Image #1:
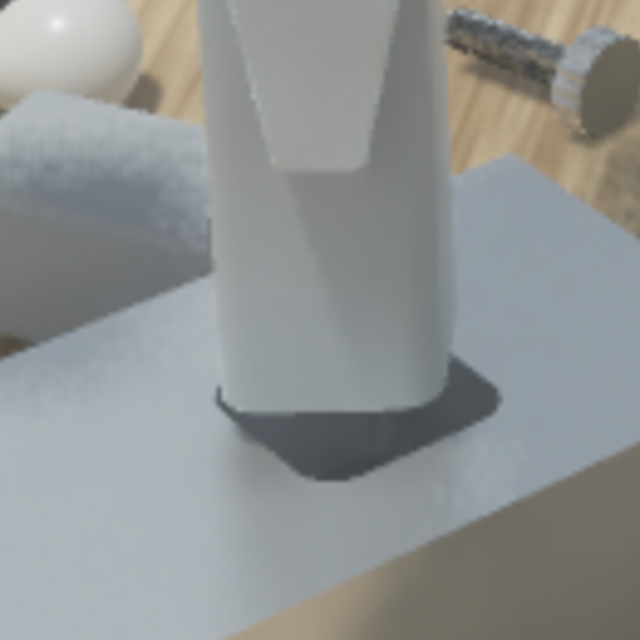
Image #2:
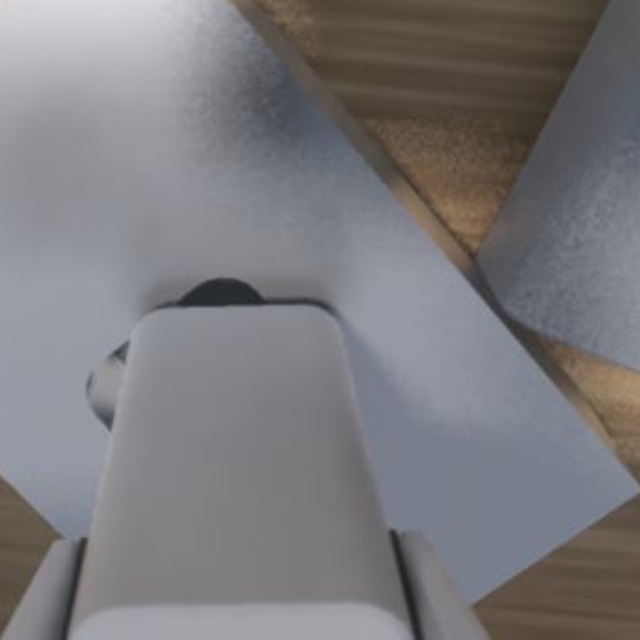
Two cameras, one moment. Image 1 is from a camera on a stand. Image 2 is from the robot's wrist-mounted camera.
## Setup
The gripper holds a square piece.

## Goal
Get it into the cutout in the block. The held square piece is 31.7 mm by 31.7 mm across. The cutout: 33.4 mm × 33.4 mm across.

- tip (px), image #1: [341, 352]
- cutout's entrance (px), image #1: [358, 397]
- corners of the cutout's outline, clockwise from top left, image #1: [196, 391], [391, 308], [519, 404], [322, 493]
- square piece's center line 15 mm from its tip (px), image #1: [336, 264]
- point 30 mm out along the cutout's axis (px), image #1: [350, 220]
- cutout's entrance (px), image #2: [217, 399]
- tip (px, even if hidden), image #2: [238, 401]
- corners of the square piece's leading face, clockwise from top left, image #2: [134, 311], [337, 306], [337, 486], [144, 490]
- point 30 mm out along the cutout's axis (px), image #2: [212, 504]
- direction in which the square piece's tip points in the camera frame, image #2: [0.01, -0.29, 0.96]
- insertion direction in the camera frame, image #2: [0.02, -0.30, 0.96]
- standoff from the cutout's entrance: 0.55 cm
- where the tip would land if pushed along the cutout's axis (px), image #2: [238, 384]
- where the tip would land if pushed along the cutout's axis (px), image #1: [343, 384]
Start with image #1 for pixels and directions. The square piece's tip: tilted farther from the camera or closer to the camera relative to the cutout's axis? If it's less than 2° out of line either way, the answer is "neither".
neither
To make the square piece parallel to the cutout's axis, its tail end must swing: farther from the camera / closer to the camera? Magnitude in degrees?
0°
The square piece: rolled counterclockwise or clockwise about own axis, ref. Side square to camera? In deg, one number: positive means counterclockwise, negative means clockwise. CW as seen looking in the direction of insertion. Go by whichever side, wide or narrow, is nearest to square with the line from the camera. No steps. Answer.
-7
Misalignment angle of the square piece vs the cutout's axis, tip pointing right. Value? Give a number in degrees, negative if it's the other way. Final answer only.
0
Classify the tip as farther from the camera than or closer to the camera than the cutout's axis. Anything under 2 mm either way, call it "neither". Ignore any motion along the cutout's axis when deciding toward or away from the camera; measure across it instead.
farther
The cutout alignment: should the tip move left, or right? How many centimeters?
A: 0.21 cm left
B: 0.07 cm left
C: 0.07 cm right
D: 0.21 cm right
D
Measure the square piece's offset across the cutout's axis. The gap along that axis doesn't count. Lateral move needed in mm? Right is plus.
2.1 mm
